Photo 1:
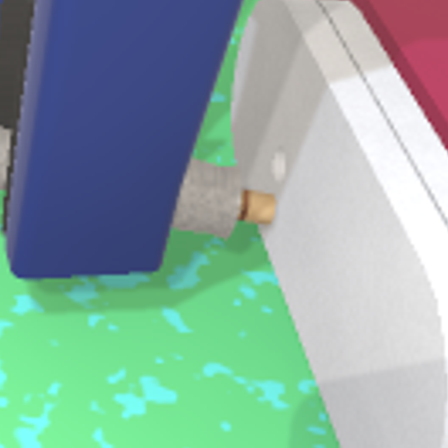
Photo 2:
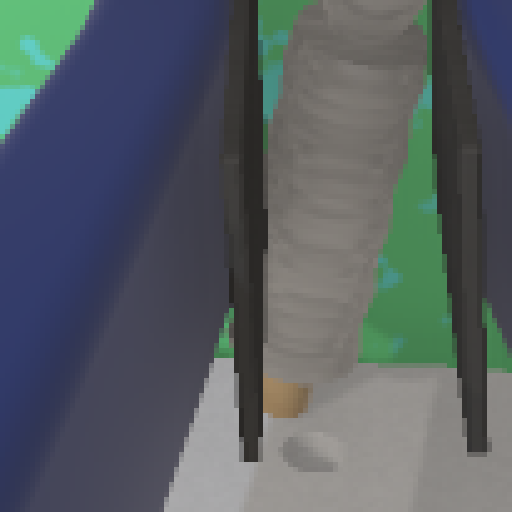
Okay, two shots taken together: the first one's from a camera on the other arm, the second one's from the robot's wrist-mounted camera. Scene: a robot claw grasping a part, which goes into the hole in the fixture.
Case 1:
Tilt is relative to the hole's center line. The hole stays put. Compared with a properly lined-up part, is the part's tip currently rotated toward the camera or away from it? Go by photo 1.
The tip is rotated 4° toward the camera.
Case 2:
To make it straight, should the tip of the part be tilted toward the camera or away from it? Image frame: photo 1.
The tip should be tilted 4° away from the camera.
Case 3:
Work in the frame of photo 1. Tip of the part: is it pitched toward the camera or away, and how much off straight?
Toward, 4°
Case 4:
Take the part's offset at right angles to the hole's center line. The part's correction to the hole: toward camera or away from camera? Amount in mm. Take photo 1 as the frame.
Toward camera, 1 mm.
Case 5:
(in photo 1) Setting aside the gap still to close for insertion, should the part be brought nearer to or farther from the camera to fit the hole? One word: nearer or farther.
nearer
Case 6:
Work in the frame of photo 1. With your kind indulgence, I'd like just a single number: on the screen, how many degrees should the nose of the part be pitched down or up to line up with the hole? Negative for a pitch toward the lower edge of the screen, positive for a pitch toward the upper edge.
+7°
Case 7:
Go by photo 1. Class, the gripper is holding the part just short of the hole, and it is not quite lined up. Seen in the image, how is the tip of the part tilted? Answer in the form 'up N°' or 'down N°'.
down 7°
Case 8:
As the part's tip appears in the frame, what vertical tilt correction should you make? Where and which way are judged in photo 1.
Tip tilted up
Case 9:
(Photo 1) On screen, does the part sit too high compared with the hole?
No
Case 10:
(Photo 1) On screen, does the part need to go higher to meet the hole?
Yes
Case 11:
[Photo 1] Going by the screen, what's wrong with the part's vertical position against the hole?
It's low
